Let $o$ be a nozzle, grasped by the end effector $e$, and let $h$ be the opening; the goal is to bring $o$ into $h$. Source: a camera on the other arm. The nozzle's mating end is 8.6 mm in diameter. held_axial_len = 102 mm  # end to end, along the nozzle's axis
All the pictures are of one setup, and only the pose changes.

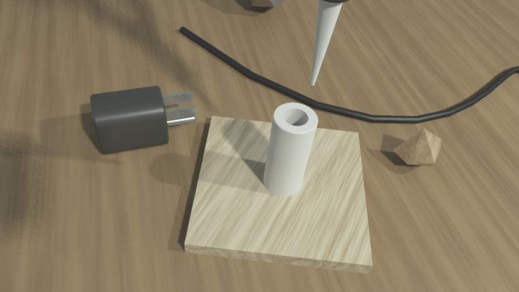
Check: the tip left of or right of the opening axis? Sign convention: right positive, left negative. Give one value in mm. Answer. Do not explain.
3.9
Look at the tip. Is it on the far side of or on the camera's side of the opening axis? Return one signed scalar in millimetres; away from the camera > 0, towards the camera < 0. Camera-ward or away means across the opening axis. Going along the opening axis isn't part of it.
-3.3
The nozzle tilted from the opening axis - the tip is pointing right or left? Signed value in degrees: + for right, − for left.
0
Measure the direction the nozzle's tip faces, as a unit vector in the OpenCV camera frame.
[-0.06, 0.62, 0.78]

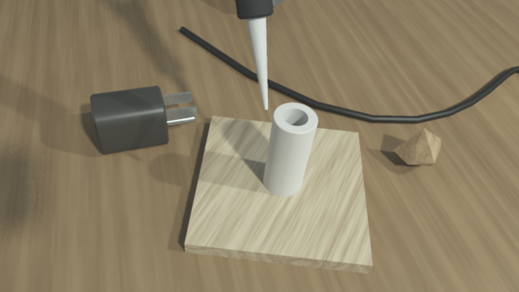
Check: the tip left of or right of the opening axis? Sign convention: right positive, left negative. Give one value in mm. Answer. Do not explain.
-13.7
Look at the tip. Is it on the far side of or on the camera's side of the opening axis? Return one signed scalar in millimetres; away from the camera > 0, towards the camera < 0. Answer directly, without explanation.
1.3
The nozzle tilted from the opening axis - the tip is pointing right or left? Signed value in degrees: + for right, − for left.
15
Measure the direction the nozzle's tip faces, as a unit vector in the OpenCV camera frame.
[0.12, 0.92, 0.36]

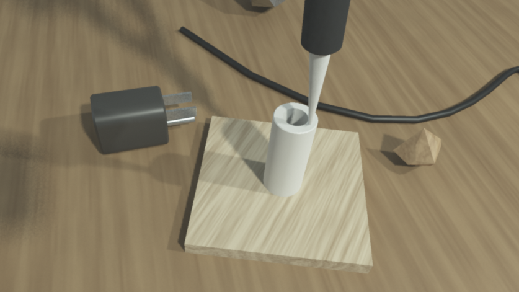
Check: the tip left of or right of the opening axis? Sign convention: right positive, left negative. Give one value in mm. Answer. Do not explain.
6.8
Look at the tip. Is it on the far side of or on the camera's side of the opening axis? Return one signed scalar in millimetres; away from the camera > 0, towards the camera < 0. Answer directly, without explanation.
-4.0
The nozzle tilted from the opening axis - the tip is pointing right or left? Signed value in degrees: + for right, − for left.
4
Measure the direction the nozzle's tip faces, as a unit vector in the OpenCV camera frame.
[0.01, 0.66, 0.75]

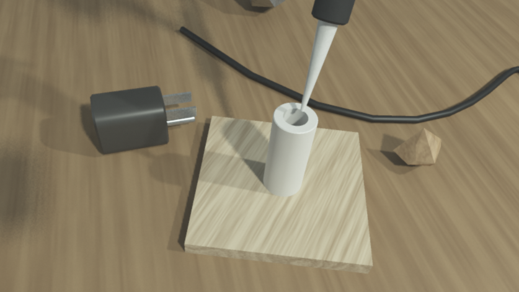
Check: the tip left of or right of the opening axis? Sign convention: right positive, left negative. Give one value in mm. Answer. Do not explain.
2.2
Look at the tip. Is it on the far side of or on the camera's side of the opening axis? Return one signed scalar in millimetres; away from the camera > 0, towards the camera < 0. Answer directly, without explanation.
1.5
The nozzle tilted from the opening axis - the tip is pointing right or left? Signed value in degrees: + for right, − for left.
-4
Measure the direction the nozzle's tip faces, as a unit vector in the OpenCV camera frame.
[-0.21, 0.85, 0.48]

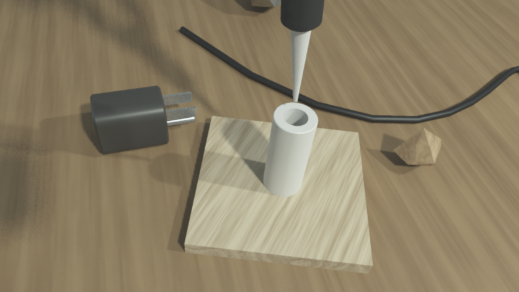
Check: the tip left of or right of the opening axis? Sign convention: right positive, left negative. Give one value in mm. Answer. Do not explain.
-1.6
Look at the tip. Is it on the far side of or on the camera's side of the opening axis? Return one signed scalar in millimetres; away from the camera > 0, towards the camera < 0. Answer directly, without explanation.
2.4
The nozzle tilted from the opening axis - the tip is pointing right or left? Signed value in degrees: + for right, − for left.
5
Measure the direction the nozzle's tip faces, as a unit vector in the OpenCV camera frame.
[0.03, 0.62, 0.79]

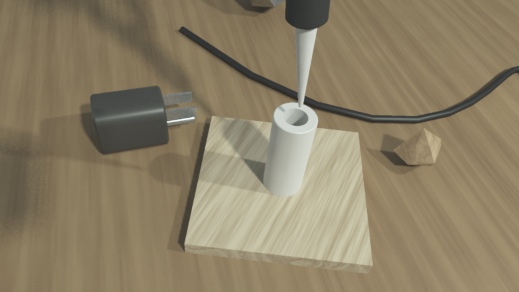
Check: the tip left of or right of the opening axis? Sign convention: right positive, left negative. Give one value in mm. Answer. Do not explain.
1.1
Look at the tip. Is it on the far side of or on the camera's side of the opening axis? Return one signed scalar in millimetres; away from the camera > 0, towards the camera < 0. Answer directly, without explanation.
-4.3
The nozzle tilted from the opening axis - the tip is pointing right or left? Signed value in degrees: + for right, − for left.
6
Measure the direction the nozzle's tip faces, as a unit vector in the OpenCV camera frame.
[0.03, 0.67, 0.74]
